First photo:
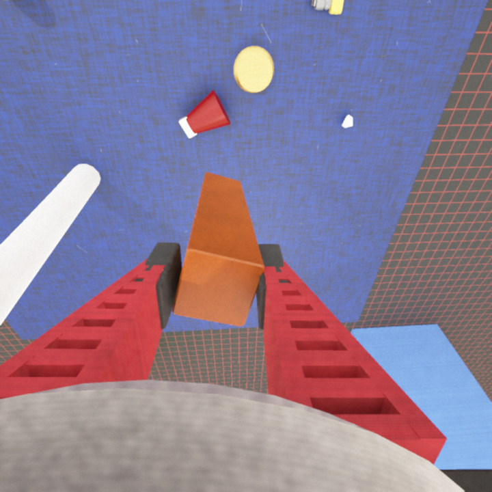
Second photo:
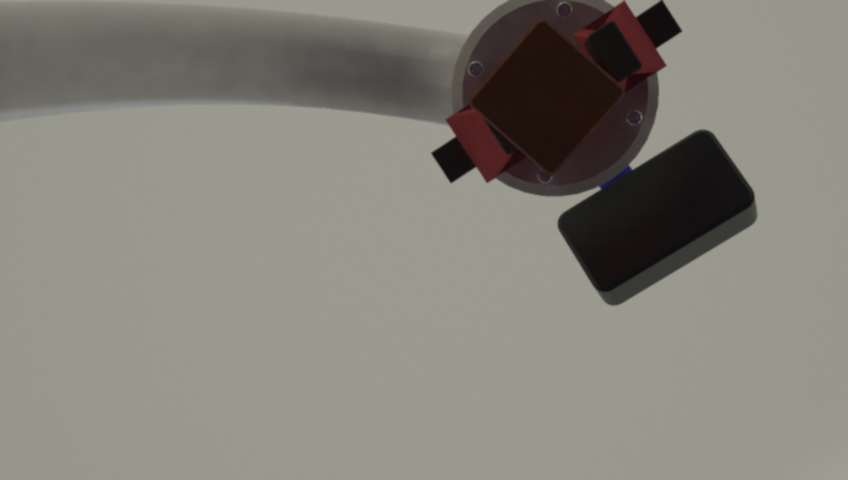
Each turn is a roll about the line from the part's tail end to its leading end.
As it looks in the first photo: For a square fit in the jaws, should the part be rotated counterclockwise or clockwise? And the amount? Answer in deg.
15 degrees counterclockwise
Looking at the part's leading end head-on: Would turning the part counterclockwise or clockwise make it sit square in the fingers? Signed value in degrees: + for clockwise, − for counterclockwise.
15
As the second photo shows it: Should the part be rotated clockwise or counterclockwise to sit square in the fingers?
Clockwise
